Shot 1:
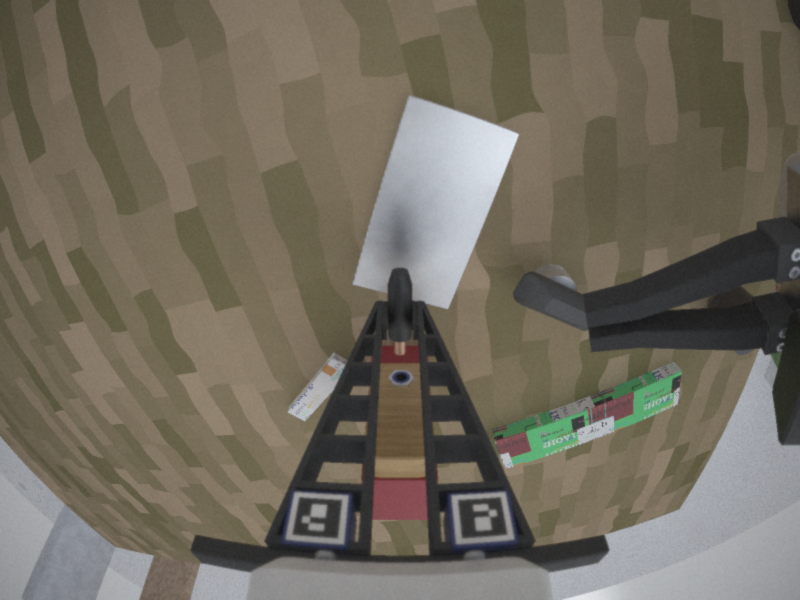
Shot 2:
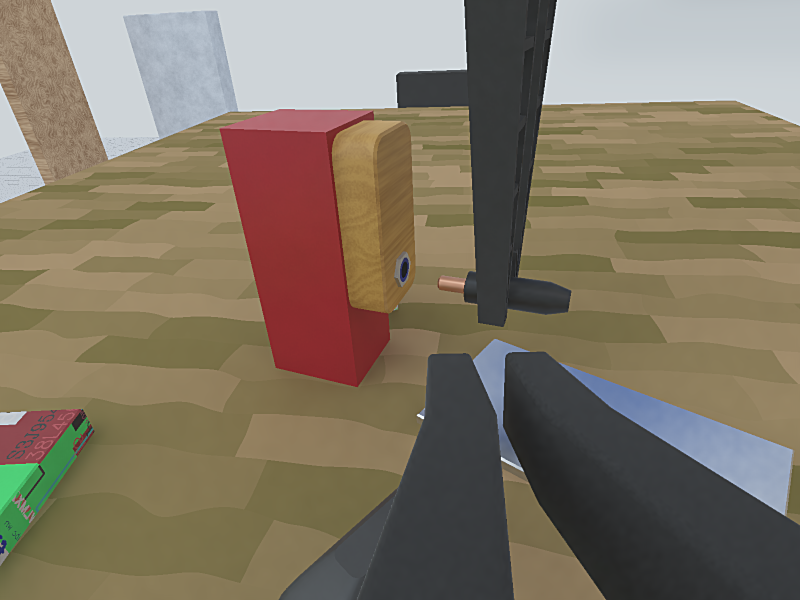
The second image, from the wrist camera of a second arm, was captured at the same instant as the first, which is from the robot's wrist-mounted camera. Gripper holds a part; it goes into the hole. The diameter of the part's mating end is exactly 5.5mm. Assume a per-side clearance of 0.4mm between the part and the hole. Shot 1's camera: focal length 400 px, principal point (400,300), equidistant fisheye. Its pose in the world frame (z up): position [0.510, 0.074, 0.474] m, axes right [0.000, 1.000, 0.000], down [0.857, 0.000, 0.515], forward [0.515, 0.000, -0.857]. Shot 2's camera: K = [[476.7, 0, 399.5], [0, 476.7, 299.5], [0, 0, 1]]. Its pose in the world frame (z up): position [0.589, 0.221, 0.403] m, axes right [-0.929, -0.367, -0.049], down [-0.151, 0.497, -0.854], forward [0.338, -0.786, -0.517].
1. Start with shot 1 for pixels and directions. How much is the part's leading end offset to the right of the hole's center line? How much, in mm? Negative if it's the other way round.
-1
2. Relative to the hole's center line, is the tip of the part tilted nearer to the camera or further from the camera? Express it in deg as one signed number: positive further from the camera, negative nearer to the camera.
0
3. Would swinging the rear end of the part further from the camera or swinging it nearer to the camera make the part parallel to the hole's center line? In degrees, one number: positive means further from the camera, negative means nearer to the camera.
0
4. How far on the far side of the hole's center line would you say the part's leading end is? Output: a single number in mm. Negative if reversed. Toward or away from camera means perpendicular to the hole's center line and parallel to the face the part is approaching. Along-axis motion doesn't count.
+4
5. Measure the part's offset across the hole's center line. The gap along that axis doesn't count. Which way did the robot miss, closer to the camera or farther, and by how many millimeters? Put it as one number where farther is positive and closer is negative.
+4 mm
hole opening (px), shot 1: (401,377)
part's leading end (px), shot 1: (399,352)
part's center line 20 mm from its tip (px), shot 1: (399,320)
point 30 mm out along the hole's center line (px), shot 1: (401,330)
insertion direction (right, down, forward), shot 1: [0.00, 0.86, 0.52]
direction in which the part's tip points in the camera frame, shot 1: [0.00, 0.86, 0.52]
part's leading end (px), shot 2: (438,282)
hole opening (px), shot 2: (404,269)
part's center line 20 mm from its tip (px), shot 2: (492,290)
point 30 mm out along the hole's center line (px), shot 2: (483,280)
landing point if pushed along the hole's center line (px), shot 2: (405,277)
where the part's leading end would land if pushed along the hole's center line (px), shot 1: (399,372)
